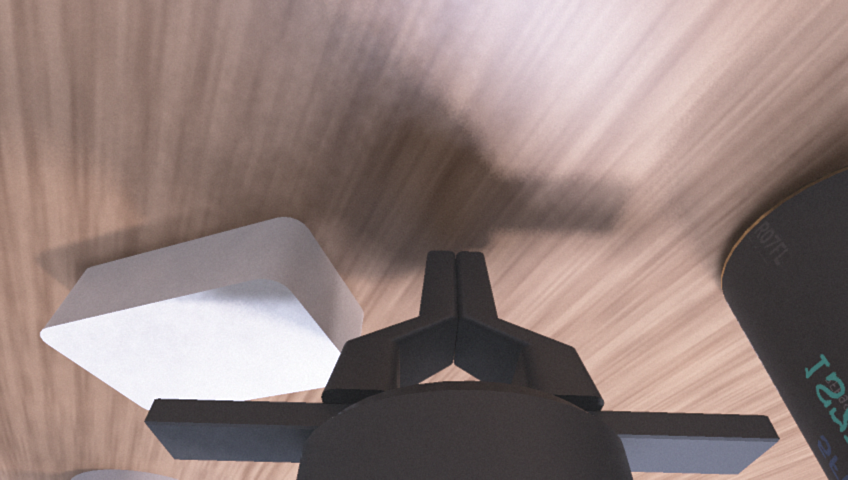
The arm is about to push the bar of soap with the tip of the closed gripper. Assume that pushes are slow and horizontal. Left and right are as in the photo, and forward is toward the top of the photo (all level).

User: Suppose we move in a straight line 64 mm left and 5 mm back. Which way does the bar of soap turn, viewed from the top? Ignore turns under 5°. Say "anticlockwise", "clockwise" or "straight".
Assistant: anticlockwise

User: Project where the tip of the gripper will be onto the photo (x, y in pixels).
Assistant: (246, 287)

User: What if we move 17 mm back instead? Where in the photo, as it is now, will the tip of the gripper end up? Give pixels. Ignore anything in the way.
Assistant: (451, 313)

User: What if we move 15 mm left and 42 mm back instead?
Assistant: (406, 357)

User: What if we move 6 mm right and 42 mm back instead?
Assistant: (465, 357)

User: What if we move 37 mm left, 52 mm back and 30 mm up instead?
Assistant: (337, 452)
